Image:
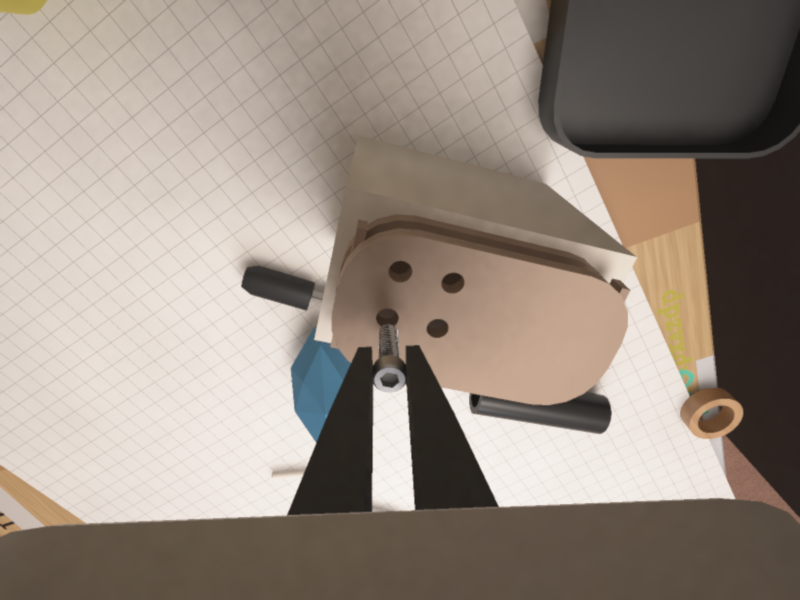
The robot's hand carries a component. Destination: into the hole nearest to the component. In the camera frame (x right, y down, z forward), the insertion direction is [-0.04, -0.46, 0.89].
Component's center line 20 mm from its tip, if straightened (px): [389, 370]
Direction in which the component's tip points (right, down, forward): [-0.04, -0.46, 0.89]
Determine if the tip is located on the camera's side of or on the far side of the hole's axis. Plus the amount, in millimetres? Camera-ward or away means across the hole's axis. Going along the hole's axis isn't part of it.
Far side, 4.1 mm
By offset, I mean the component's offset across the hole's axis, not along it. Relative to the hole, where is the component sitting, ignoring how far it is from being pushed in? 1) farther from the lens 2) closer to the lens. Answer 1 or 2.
1
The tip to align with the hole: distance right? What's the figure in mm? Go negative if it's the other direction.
-0.2
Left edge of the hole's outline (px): [376, 318]
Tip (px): [388, 332]
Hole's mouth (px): [387, 318]
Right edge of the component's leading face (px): [397, 331]
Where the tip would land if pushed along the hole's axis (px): [388, 329]
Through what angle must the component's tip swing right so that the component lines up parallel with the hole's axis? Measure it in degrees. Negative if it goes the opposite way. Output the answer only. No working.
0
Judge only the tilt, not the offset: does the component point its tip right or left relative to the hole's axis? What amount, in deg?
0 degrees
